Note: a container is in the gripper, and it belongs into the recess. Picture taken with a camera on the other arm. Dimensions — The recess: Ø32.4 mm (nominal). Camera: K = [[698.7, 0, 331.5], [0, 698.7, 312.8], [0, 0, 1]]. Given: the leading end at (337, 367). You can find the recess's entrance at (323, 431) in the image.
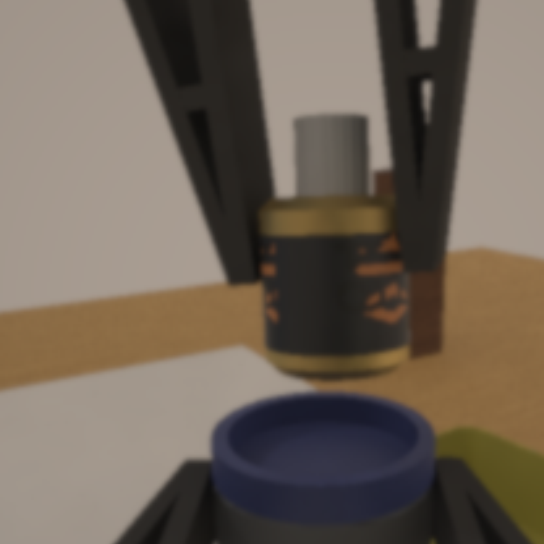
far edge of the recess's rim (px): (323, 395)
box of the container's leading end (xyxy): [278, 354, 397, 381]
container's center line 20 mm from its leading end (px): (334, 244)
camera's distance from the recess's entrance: 12.0 cm
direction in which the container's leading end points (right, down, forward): [0.03, 0.99, 0.14]
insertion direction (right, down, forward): [0.01, 0.97, 0.25]
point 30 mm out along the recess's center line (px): (321, 256)
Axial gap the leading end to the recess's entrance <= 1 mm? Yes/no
no
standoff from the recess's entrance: 12 mm
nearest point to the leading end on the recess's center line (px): (322, 365)
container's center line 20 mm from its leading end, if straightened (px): (337, 246)
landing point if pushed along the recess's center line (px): (338, 432)
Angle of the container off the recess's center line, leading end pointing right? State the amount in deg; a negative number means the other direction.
1
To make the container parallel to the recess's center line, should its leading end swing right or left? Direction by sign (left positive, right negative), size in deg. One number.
1
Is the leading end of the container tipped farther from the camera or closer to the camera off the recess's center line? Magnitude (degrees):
6° closer
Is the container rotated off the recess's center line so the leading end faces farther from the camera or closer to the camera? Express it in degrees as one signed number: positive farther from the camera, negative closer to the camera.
-6
